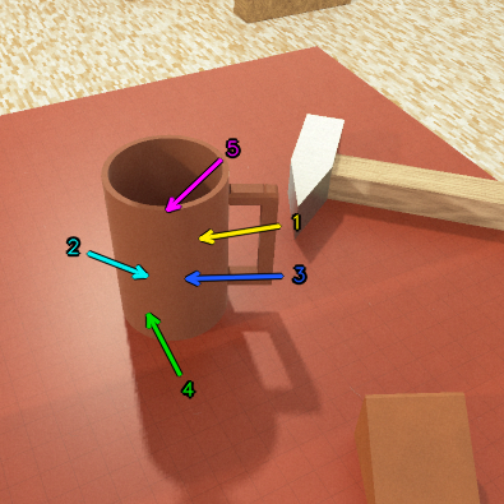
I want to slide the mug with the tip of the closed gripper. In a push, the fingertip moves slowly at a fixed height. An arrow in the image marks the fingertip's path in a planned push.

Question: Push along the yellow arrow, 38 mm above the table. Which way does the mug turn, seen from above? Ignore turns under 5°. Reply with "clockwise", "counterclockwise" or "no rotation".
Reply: counterclockwise
